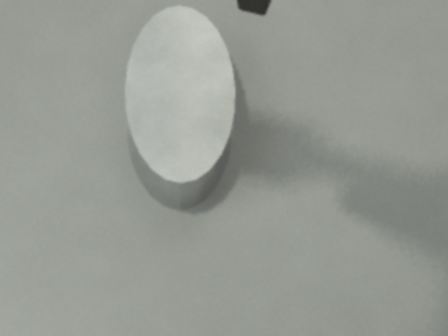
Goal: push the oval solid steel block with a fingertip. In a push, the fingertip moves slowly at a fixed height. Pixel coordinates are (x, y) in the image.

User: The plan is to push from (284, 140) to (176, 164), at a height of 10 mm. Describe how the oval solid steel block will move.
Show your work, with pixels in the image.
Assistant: In the image, it goes mostly left.
The center of mass is at (179, 102).
The push's line passes below the center of mass.
Pushing left, below the center of mass, turns it clockwise.
Answer: It slides, and turns clockwise by about 30° (seen from above).
